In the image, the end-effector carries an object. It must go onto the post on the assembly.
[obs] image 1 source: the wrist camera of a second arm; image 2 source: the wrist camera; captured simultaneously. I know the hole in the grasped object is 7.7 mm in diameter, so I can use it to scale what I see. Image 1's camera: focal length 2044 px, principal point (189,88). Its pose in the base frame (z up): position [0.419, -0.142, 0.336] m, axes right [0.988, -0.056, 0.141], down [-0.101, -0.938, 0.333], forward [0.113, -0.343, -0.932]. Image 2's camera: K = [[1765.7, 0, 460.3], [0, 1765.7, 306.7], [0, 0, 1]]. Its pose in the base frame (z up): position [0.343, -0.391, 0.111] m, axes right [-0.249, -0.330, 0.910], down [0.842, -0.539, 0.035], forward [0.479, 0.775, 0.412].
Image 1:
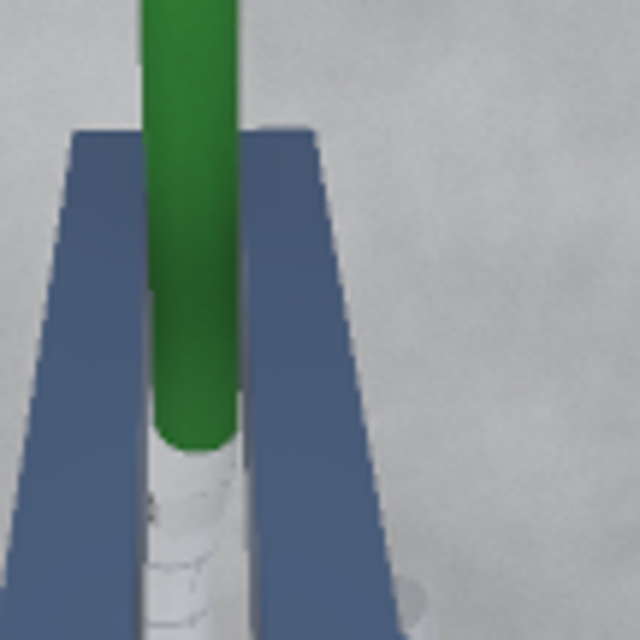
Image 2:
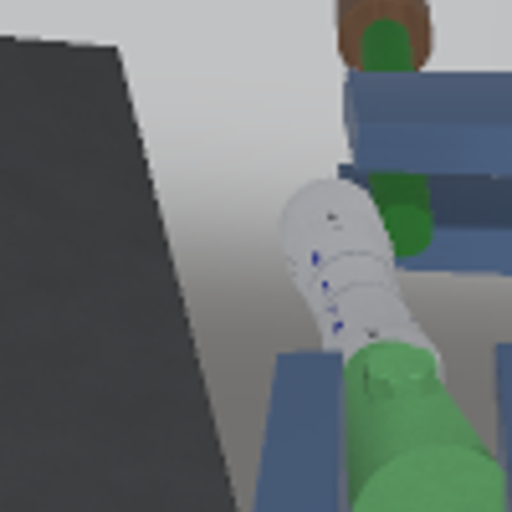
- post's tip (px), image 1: (197,421)
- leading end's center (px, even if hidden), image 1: (177,366)
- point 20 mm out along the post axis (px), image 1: (200,586)
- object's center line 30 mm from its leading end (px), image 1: (160,631)
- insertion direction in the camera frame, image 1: [-0.02, -0.81, -0.58]
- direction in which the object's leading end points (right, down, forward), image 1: [0.05, -0.88, -0.47]
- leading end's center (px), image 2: (328,222)
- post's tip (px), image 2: (403,231)
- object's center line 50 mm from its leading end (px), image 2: (409,450)
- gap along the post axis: 2.1 mm
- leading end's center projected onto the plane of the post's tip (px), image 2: (328,213)
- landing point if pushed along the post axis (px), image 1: (176,347)
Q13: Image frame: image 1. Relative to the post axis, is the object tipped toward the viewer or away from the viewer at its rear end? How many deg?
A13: toward, 8°
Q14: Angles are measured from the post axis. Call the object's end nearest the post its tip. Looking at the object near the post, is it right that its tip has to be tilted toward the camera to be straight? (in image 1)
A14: Yes
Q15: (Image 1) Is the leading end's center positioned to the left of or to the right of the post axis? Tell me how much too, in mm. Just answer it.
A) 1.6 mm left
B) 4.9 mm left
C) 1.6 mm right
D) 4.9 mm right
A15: A
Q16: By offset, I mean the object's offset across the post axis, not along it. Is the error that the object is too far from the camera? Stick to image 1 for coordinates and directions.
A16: Yes
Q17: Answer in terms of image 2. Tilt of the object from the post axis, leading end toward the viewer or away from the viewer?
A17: away
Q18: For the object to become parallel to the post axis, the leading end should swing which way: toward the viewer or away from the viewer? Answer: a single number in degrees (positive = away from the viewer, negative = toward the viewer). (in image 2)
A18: -3
